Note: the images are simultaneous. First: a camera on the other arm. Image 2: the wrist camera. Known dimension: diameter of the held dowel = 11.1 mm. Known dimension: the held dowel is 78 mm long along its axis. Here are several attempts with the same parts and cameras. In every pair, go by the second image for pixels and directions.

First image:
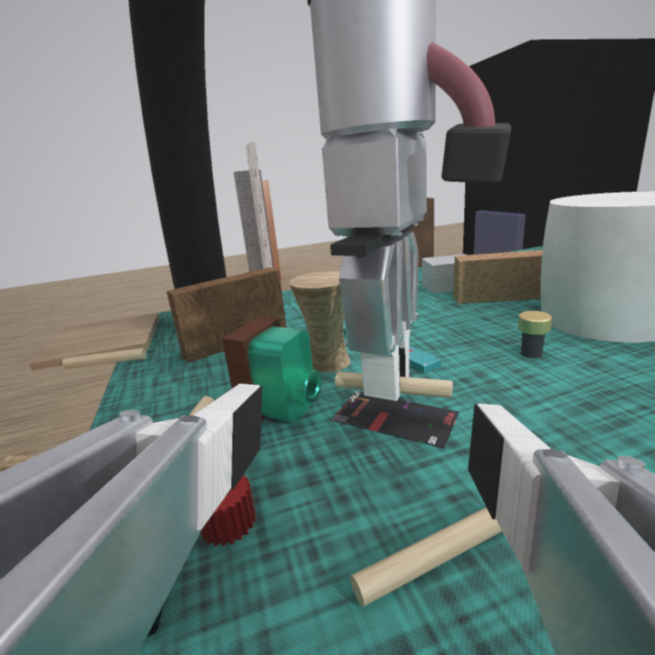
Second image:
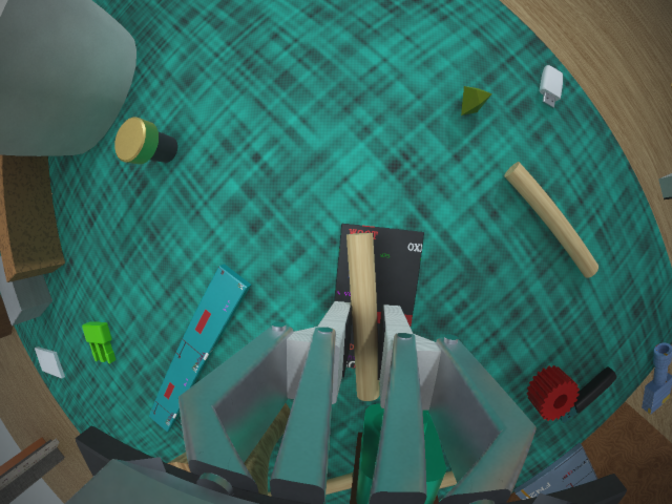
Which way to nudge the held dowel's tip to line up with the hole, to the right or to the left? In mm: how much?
right, 19.9 mm
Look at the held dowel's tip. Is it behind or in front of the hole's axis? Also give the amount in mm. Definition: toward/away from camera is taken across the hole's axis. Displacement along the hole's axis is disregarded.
behind, 1.0 mm
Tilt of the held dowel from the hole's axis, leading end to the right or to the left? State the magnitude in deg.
right, 7°
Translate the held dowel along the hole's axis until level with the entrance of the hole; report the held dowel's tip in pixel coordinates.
(366, 408)

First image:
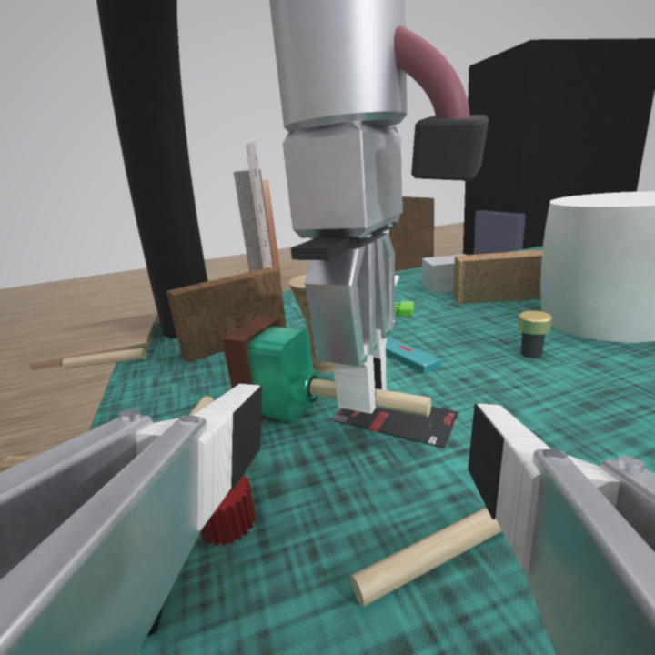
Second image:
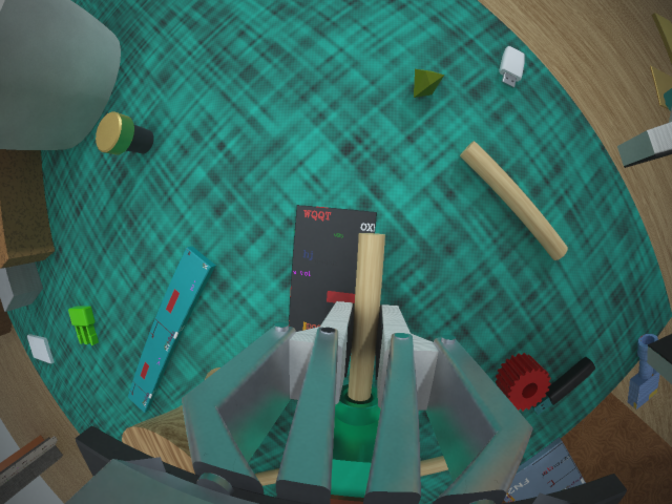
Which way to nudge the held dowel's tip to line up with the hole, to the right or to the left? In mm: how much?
0.0 mm
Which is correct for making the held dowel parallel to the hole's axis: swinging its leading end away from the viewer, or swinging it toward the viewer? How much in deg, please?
0°
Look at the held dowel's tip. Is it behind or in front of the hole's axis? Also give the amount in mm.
0.0 mm
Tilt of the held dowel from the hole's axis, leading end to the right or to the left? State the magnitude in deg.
0°
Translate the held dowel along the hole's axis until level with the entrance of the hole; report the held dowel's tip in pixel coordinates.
(359, 394)

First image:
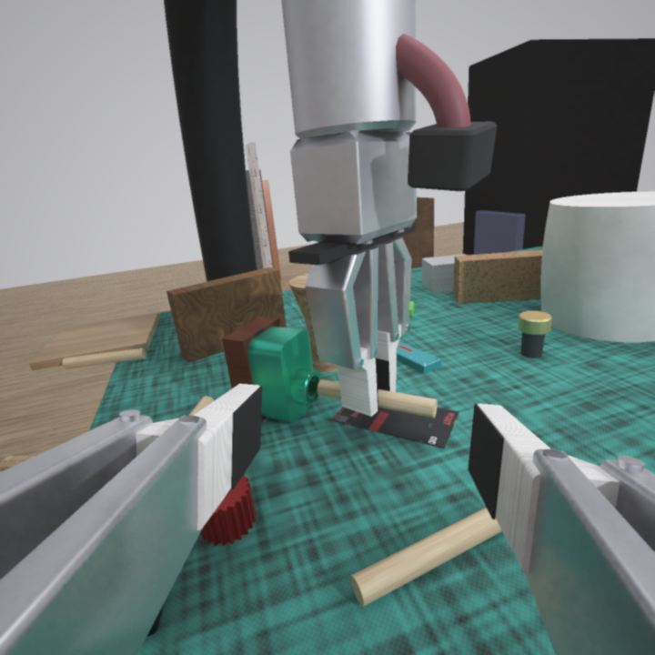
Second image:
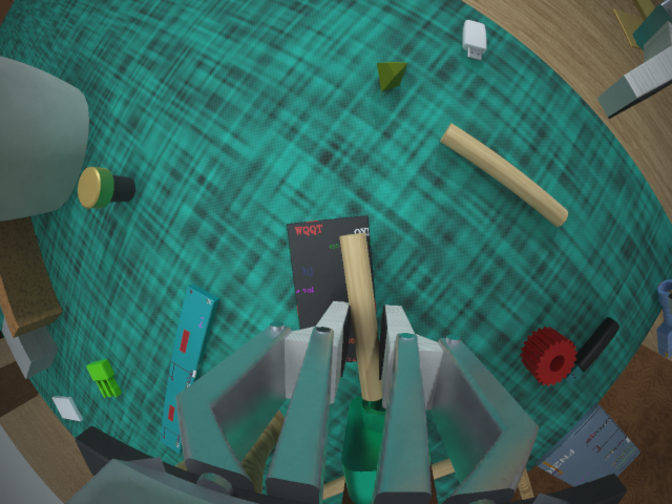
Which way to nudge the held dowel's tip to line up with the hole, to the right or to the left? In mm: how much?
right, 5.2 mm
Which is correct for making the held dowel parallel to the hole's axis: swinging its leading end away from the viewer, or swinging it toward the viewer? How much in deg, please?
away, 1°
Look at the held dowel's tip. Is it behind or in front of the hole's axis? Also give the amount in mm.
behind, 3.4 mm
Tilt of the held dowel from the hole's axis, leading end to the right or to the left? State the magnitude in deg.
0°
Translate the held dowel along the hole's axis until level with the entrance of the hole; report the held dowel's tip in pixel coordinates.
(373, 398)

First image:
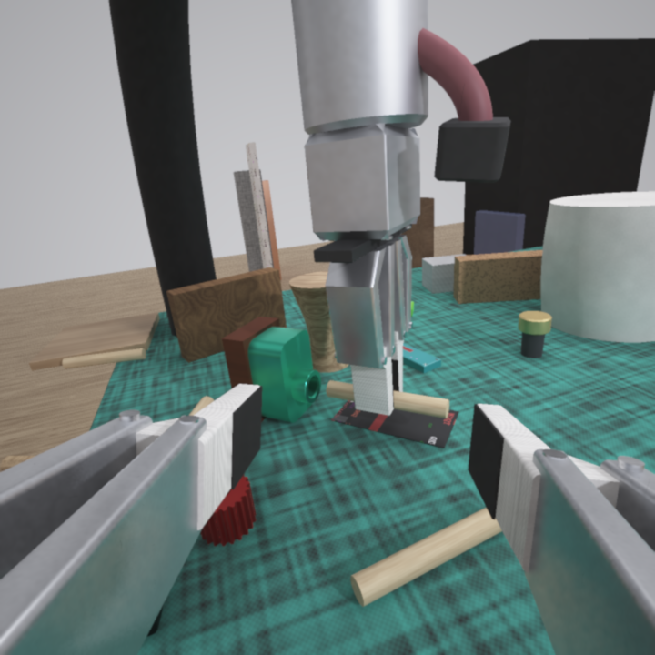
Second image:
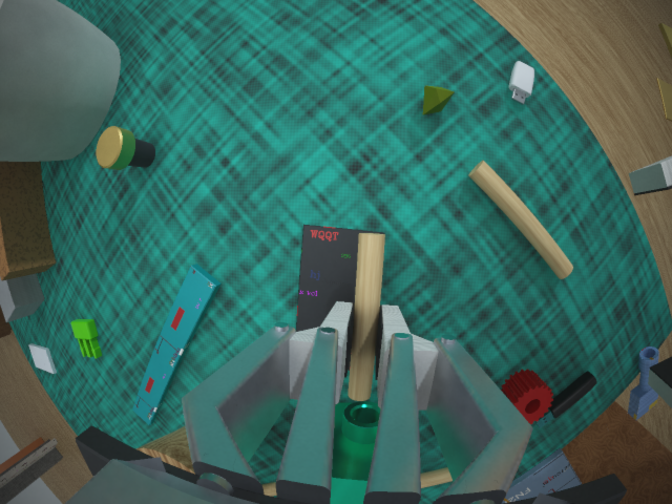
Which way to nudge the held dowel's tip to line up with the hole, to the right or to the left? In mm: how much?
right, 4.5 mm
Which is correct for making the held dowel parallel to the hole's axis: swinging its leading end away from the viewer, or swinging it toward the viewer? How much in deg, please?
0°
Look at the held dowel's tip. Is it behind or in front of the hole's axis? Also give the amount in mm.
behind, 2.0 mm
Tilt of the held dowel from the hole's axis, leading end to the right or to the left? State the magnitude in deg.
0°
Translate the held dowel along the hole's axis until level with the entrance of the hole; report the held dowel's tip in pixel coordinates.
(357, 410)

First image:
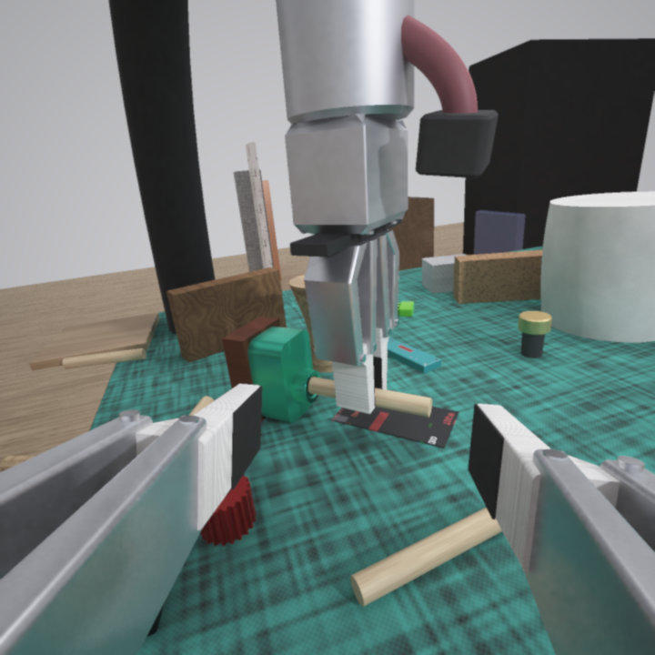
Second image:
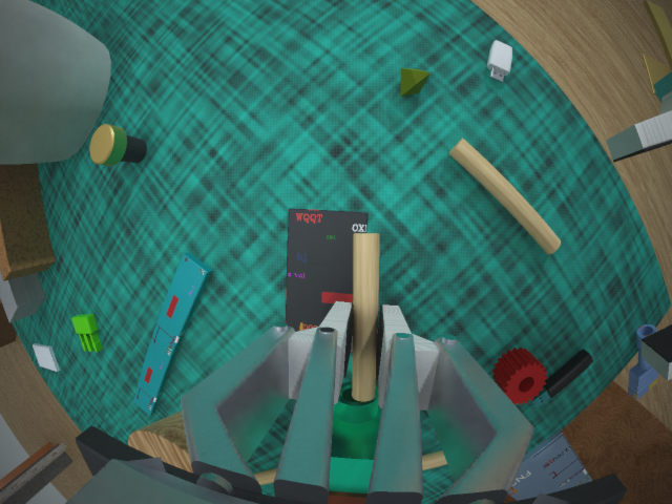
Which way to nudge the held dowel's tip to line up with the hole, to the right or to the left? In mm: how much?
left, 3.6 mm
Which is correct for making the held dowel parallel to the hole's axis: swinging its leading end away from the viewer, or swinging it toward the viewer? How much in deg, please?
away, 2°
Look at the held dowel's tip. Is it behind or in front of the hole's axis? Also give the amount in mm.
in front, 3.6 mm
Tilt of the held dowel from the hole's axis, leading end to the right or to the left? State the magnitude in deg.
right, 1°
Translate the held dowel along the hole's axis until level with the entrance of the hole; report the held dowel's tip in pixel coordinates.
(363, 397)

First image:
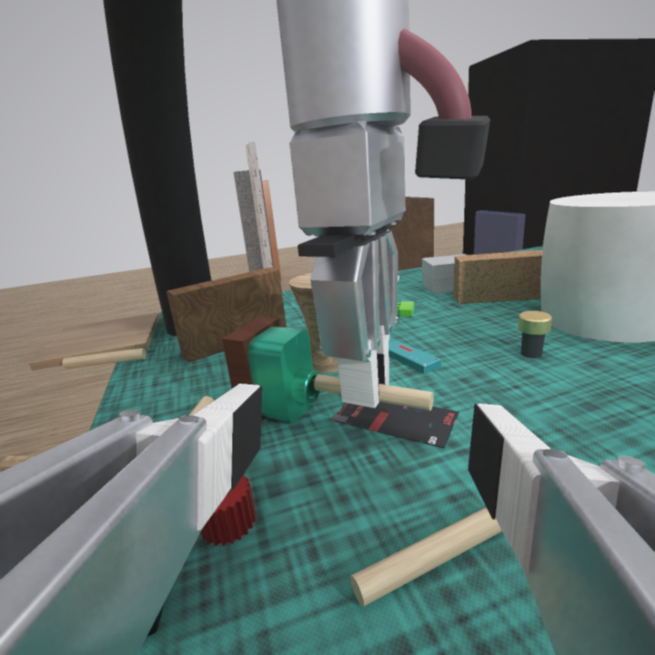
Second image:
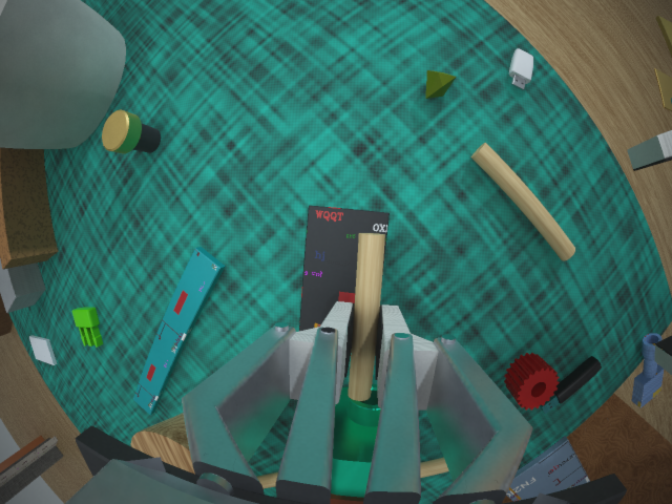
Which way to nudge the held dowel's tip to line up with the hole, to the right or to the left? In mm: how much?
right, 6.3 mm
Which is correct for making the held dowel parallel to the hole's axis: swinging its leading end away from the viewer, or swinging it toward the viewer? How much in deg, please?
0°
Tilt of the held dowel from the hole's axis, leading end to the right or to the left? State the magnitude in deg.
0°
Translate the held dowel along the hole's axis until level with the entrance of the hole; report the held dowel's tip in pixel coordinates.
(359, 394)
